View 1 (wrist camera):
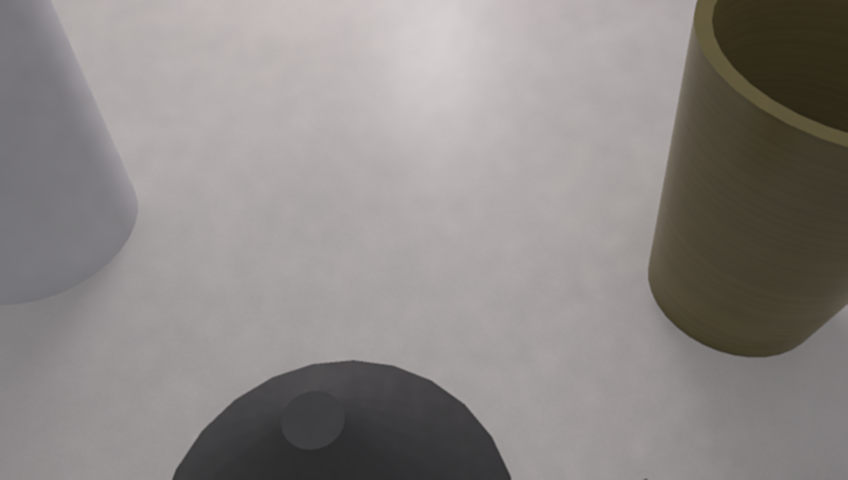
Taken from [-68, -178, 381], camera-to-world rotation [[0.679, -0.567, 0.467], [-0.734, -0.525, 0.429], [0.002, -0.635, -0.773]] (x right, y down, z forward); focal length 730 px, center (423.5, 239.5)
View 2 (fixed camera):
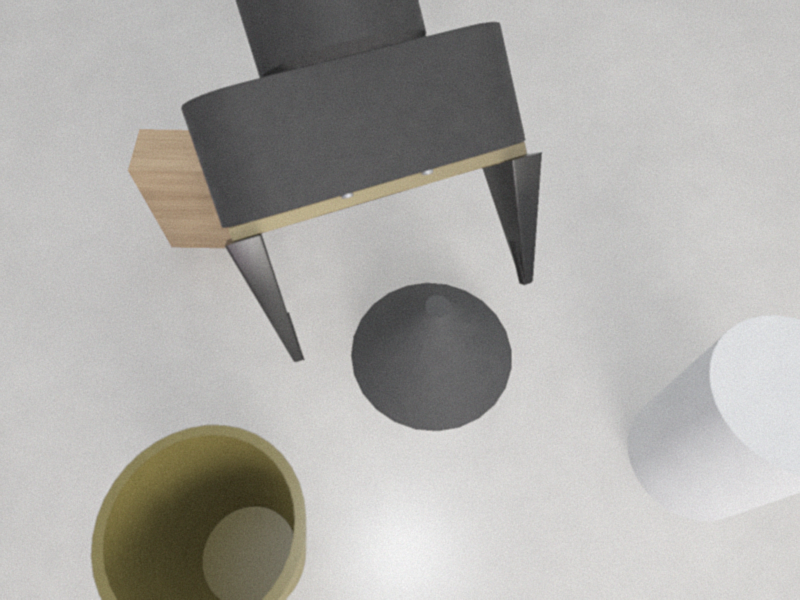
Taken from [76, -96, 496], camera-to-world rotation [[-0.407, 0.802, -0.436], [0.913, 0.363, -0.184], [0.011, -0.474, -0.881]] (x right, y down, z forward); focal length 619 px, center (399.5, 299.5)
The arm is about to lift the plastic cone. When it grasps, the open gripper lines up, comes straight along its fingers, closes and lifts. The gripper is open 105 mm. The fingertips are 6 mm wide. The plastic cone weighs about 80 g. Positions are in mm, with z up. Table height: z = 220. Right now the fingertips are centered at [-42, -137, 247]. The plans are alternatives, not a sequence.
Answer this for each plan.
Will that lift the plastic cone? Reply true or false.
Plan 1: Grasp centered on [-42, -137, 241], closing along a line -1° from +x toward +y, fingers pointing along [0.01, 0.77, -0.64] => false
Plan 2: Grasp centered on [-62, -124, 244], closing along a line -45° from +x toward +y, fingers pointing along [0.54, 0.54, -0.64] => false
